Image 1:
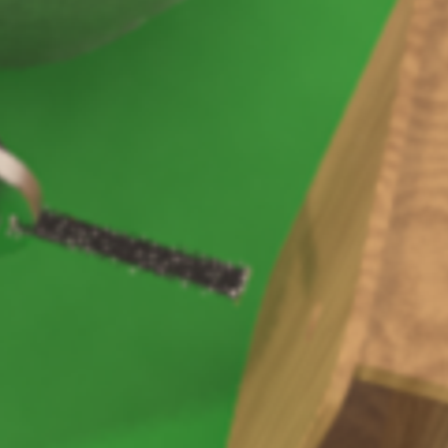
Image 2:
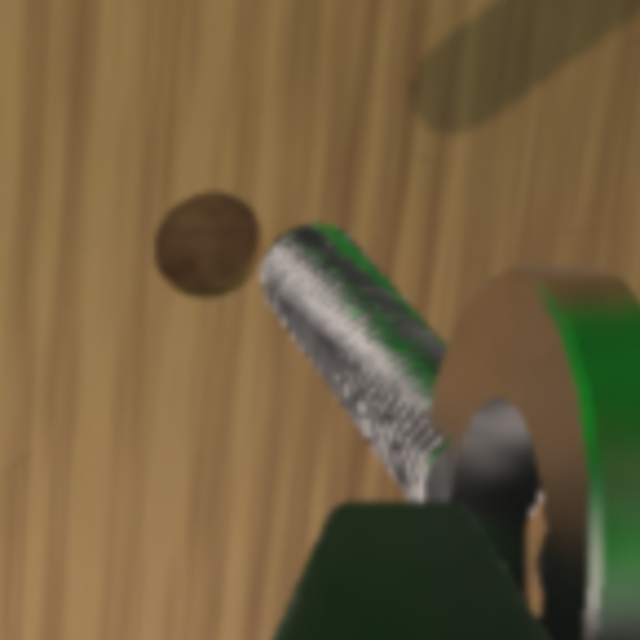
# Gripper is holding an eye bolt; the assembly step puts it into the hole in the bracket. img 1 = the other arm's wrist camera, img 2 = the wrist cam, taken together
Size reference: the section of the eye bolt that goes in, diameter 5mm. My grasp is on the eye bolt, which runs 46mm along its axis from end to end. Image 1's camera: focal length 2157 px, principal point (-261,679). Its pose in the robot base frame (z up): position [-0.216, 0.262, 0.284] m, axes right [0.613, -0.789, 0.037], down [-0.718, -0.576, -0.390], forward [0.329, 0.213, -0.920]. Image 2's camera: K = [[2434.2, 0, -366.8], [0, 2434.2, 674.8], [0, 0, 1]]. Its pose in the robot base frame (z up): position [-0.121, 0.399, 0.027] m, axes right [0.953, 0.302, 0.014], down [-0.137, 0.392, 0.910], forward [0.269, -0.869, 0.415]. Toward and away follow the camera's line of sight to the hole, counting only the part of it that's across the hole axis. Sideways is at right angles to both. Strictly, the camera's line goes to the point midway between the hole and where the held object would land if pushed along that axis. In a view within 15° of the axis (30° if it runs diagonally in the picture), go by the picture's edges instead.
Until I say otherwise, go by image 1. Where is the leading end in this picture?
(243,285)
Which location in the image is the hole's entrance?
(313,321)
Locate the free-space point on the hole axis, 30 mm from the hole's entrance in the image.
(76,259)
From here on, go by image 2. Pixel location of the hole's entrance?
(209,245)
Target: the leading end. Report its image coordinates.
(309,269)
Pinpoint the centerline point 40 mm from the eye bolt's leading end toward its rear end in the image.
(567,592)
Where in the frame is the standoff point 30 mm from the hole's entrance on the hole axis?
(309,430)
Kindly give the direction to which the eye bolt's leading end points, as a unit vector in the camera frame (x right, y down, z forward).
[0.03, -0.43, 0.90]
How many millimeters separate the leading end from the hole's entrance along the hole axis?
9 mm
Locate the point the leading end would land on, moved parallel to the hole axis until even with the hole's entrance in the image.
(278,223)
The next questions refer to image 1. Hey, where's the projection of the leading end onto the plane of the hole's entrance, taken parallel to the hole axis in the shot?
(315,303)
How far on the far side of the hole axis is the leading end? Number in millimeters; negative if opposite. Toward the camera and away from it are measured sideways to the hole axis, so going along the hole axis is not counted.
3
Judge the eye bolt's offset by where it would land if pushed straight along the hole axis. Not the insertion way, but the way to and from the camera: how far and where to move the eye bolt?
3 mm closer to the camera
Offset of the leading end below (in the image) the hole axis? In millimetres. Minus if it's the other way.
-2
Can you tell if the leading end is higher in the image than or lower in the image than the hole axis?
Higher
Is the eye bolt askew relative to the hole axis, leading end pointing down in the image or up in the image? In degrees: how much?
Down, 2°
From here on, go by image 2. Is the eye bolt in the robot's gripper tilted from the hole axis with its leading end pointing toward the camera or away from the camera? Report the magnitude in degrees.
Toward, 2°
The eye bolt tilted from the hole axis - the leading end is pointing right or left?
Left
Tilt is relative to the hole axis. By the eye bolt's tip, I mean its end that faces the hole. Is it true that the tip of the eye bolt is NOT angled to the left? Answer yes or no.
no
